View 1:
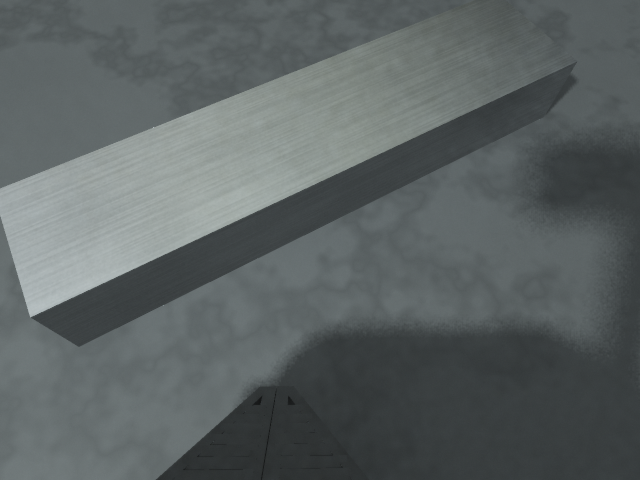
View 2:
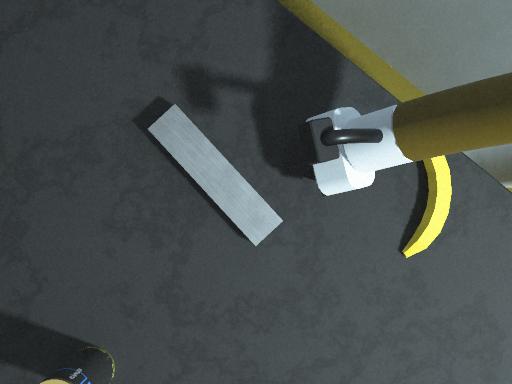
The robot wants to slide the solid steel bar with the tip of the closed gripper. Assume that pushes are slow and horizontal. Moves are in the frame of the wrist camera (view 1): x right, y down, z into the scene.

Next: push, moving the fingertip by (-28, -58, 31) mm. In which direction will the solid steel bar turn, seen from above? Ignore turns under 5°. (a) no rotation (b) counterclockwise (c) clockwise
c
